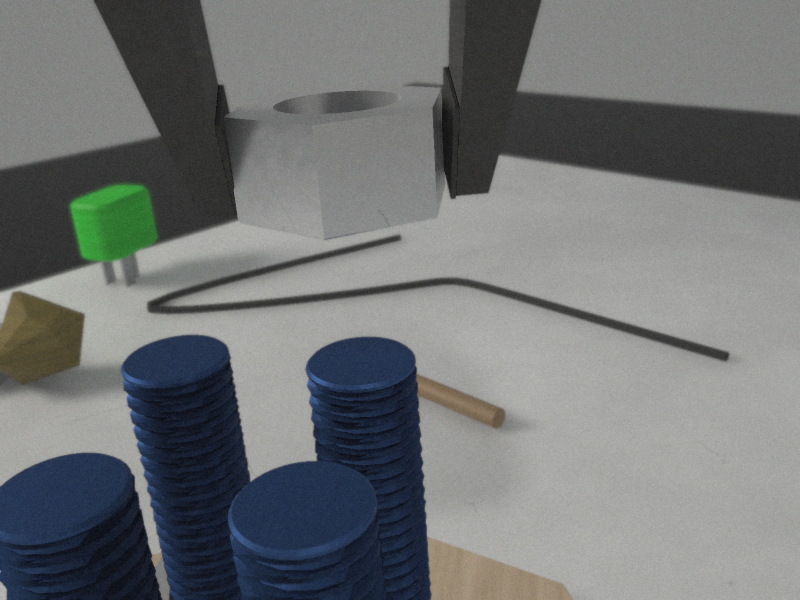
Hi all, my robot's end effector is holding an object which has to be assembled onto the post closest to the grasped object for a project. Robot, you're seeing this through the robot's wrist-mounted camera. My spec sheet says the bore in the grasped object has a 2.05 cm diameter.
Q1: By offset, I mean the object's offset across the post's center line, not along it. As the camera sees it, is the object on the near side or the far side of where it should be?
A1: the far side

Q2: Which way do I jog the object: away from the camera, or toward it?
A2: toward
